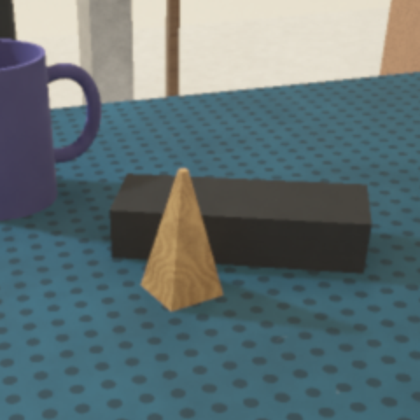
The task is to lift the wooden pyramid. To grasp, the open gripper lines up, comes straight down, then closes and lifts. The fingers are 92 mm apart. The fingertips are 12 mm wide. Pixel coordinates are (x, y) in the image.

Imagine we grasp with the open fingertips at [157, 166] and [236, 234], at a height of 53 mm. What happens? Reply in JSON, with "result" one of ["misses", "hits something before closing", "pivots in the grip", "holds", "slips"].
{"result": "holds"}
